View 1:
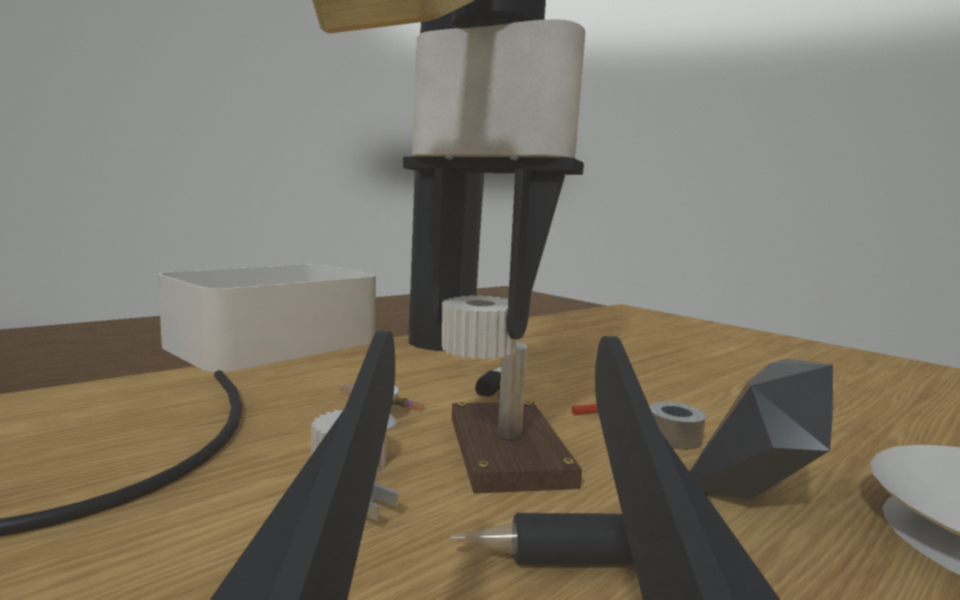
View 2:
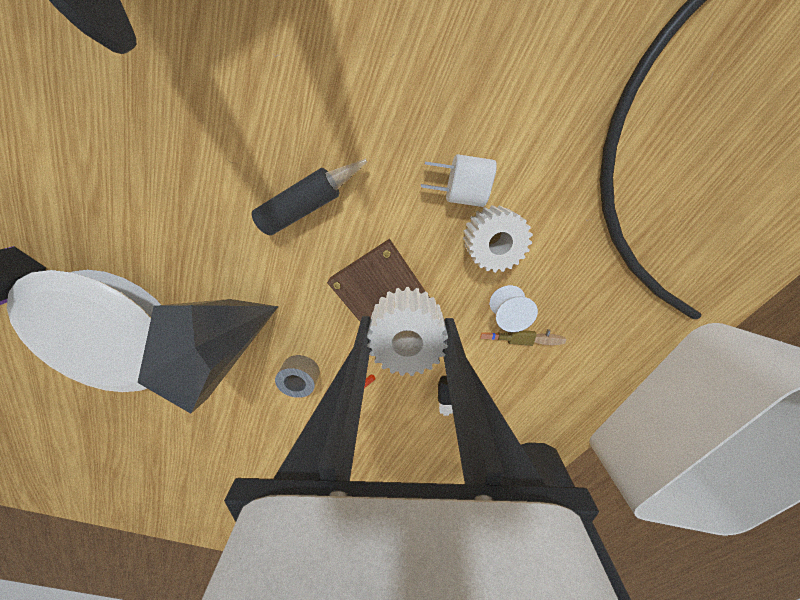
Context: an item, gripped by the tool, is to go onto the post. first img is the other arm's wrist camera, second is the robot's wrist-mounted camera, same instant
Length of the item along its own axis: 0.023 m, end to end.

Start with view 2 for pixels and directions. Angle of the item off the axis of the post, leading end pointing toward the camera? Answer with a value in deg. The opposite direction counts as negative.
-3
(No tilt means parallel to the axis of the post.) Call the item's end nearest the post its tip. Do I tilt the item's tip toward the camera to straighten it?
Yes.
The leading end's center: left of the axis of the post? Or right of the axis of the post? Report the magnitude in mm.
Right, 11.3 mm
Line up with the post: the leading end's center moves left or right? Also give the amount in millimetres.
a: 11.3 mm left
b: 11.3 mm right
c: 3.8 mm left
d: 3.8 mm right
a
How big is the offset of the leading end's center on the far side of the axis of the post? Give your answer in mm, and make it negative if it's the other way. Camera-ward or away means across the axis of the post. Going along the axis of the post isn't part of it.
-21.2
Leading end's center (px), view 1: (479, 347)
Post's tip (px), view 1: (515, 344)
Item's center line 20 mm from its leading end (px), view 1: (480, 309)
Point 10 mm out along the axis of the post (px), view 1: (516, 326)
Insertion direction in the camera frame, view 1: [-0.05, 0.98, 0.17]
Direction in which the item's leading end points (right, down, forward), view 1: [-0.03, 0.98, 0.21]
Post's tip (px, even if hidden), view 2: (385, 348)
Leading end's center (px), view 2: (407, 319)
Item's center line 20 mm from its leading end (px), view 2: (407, 339)
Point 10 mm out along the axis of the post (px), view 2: (384, 360)
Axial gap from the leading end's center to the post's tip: 1.1 mm
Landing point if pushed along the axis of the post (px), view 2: (407, 318)
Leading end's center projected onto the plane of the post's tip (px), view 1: (478, 349)
